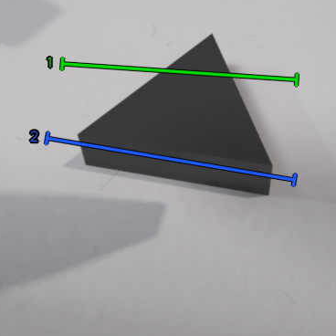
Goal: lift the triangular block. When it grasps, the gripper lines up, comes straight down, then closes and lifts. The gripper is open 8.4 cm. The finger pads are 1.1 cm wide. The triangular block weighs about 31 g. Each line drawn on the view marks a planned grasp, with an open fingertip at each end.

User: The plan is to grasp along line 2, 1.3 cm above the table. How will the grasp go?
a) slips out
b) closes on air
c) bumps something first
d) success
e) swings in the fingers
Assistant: d
